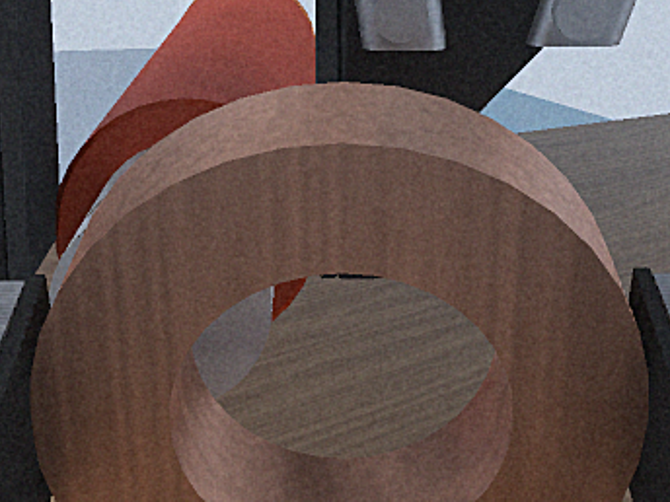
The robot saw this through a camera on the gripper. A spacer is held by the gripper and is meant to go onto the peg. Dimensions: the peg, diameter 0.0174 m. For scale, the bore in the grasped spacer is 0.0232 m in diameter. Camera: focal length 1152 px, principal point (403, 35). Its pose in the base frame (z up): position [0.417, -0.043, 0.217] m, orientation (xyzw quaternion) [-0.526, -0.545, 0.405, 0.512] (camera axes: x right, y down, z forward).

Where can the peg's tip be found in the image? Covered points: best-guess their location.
(160, 309)

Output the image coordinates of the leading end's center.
(344, 334)

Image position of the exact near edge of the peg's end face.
(172, 203)

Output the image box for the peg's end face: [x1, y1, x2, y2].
[48, 203, 271, 412]

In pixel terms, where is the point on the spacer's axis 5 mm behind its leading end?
(343, 375)

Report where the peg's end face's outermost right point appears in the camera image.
(271, 320)

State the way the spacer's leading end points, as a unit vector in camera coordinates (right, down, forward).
[-0.03, -0.35, 0.94]

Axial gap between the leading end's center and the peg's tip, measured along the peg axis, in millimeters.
4.3 mm

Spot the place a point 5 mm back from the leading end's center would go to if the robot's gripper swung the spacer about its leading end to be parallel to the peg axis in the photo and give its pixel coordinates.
(346, 363)

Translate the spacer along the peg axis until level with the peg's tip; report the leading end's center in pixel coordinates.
(342, 312)

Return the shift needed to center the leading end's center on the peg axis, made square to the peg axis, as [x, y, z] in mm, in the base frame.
[0.0, -14.2, -1.2]

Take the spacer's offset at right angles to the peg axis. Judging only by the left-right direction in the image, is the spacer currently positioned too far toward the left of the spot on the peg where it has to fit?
No

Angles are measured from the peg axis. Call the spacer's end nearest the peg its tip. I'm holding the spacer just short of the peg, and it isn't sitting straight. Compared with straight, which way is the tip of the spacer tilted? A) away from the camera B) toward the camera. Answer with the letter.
B

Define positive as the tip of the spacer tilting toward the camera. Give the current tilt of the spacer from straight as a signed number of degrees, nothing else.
12

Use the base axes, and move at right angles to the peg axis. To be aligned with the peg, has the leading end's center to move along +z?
No

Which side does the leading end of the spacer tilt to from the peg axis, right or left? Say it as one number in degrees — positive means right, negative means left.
+1

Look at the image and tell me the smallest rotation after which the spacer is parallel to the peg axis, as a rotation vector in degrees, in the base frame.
[0, -12, 1]
